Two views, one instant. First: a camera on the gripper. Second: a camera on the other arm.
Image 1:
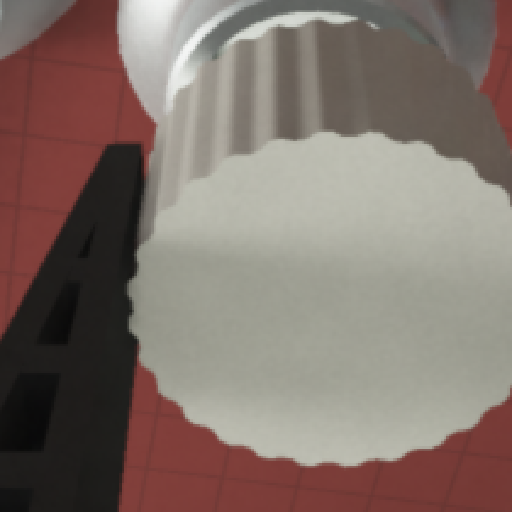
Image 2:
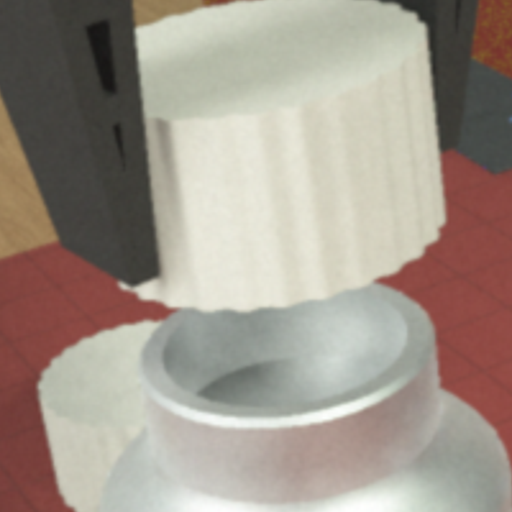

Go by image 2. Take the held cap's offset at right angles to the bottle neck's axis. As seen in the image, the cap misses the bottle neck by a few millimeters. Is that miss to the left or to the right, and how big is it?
To the right, 0.6 mm
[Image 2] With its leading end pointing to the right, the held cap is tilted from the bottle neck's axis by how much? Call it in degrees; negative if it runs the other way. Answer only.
1
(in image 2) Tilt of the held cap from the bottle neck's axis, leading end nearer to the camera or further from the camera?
Nearer
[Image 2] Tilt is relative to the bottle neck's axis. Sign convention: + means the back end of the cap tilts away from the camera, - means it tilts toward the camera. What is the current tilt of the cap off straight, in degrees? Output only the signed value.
+2
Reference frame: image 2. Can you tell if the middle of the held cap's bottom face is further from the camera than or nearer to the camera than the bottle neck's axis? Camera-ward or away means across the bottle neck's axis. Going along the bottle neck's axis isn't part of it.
Further
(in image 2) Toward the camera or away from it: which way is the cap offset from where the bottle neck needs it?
Away
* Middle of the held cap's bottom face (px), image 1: [328, 178]
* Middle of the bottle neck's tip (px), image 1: [311, 117]
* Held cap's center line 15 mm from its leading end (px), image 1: [334, 249]
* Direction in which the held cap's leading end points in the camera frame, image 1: [0.00, -0.42, 0.91]
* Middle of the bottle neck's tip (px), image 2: [284, 341]
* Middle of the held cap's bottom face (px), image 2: [274, 232]
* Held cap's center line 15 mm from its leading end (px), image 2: [258, 130]
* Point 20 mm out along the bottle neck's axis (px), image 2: [267, 214]
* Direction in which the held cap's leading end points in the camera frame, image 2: [0.14, 0.86, 0.49]
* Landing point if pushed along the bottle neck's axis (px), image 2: [288, 334]
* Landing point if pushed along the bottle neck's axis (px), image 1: [323, 109]
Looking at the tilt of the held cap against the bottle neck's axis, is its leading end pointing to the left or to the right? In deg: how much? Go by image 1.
0°
